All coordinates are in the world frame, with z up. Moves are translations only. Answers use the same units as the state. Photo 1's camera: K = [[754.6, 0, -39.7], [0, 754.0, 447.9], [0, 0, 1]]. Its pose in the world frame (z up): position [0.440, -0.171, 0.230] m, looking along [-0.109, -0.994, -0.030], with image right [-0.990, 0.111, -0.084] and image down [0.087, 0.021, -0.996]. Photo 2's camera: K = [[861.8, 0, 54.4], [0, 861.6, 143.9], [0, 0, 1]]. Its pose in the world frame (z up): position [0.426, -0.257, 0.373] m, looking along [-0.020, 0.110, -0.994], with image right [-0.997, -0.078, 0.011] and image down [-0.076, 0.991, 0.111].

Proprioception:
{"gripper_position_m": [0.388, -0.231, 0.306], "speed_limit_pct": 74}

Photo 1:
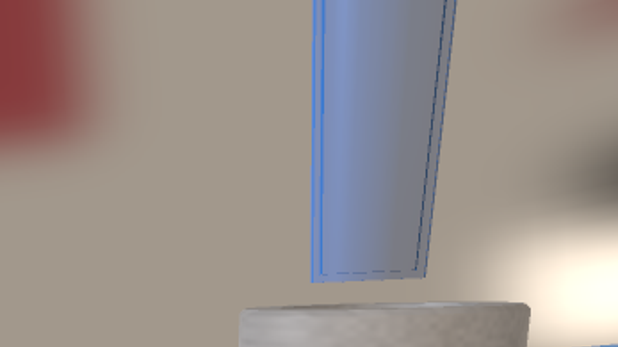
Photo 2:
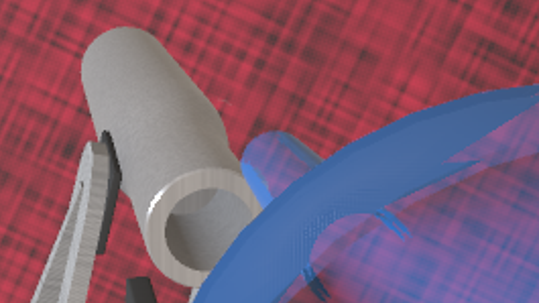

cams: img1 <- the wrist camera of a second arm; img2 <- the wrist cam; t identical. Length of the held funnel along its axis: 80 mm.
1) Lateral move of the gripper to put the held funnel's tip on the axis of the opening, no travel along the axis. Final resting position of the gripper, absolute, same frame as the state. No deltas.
[0.396, -0.218, 0.304]
